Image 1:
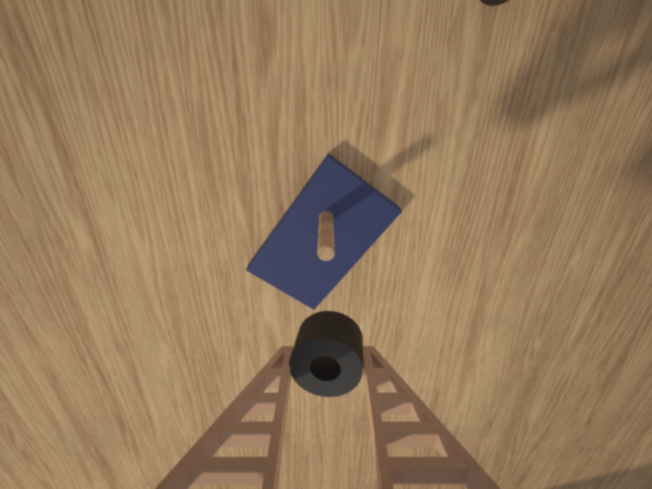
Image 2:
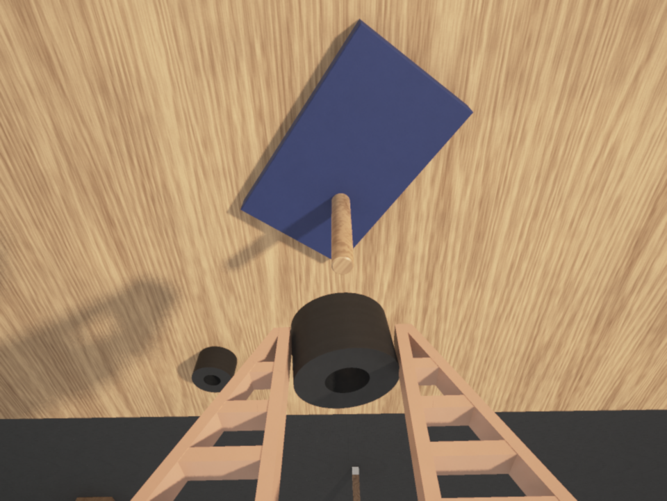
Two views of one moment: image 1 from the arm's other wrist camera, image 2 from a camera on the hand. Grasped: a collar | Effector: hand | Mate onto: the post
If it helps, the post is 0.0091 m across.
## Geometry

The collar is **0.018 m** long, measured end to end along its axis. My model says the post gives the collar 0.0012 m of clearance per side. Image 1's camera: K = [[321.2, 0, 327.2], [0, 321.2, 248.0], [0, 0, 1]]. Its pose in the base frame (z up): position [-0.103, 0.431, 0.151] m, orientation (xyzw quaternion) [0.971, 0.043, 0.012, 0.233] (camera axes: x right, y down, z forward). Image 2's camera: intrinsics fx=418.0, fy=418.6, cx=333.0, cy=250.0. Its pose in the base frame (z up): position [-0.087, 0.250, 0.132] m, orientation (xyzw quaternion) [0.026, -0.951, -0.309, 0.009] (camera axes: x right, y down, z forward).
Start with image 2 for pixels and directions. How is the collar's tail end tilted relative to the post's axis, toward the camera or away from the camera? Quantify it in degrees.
5.1° away
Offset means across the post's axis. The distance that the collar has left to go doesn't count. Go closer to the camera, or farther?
Farther.
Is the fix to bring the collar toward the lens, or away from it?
Away from the lens, 15.5 mm.
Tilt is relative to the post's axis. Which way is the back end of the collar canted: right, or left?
It's canted right.
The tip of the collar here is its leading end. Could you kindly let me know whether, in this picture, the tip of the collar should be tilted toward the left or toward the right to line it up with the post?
The tip should be tilted toward the right.
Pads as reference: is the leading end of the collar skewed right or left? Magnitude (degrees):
6.2° left
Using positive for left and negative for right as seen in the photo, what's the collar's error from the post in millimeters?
+1.8 mm
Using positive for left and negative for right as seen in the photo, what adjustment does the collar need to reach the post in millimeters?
-1.8 mm
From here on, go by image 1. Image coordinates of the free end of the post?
(326, 253)
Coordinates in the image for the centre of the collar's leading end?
(330, 338)
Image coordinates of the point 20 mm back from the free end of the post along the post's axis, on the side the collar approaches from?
(326, 273)
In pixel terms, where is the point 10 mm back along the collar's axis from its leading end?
(327, 354)
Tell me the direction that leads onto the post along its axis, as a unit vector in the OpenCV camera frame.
[0.00, -0.45, 0.89]
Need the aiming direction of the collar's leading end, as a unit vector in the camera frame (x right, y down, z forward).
[0.11, -0.37, 0.92]
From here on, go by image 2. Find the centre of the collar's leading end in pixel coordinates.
(338, 324)
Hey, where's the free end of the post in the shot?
(342, 266)
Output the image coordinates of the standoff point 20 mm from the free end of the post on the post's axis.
(343, 301)
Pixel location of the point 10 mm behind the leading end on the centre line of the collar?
(343, 354)
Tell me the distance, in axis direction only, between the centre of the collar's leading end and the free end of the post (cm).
4.63
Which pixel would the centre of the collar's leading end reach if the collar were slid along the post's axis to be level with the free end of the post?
(337, 234)
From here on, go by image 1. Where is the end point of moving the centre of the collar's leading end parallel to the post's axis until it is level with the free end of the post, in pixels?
(329, 278)
